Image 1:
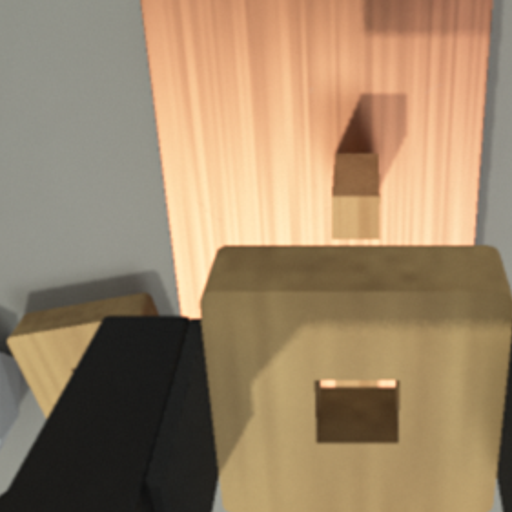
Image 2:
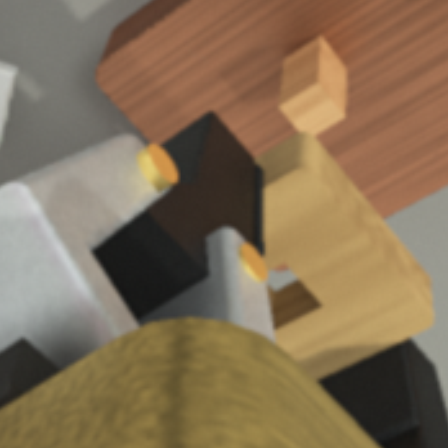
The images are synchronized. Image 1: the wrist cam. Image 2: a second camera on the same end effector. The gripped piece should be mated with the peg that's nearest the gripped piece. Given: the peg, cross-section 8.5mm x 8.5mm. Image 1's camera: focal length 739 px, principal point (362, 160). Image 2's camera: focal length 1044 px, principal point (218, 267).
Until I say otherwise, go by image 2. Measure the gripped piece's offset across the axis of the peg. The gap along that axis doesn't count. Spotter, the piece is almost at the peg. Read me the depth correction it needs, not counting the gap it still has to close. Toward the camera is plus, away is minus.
+2 mm
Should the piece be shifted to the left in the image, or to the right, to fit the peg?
It should be shifted to the right.
